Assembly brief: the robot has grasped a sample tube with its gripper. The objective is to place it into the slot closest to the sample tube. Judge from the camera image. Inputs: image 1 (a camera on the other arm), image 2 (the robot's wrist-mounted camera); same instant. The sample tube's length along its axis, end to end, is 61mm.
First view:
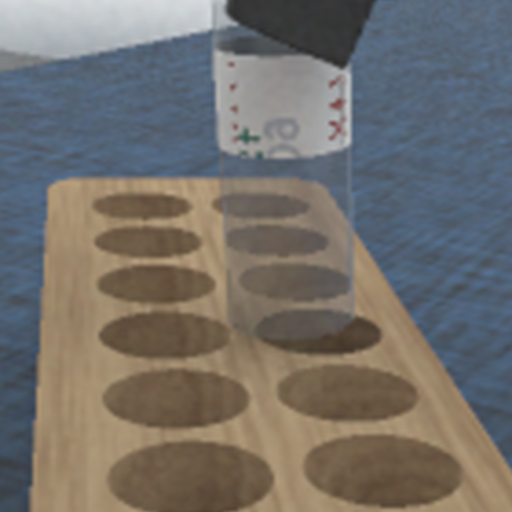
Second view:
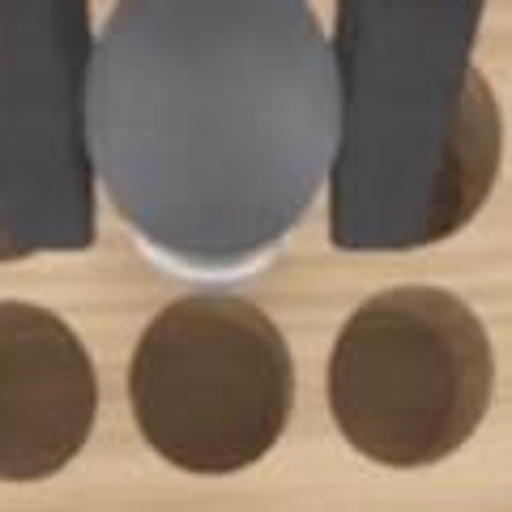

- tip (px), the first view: [291, 322]
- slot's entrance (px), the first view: [318, 331]
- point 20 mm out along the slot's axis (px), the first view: [323, 217]
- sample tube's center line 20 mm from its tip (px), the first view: [287, 206]
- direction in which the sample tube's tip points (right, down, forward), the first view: [0.01, 0.93, 0.38]
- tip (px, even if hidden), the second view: [212, 196]
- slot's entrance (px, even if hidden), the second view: [204, 154]
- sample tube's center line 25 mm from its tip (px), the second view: [212, 170]
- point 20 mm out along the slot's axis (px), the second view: [205, 114]
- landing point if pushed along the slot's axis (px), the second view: [212, 200]
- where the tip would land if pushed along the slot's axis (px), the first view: [291, 333]
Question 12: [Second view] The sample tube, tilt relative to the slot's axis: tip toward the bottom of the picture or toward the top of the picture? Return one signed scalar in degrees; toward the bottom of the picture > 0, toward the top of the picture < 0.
-4.0
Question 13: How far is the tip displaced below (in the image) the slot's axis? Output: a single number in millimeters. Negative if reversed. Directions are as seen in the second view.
4.8
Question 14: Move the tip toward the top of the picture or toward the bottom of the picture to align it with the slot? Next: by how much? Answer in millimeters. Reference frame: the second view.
4.8 mm up
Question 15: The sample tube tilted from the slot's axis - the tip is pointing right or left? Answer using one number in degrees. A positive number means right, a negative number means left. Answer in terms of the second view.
0.5
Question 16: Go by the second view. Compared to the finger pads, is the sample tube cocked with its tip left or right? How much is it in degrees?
0.0 degrees
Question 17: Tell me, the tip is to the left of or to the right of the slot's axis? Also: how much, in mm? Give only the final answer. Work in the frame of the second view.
0.9 mm right
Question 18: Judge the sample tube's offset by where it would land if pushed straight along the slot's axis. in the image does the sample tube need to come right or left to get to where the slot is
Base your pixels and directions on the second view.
left
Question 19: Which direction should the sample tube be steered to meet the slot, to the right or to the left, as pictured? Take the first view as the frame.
It should be steered to the right.
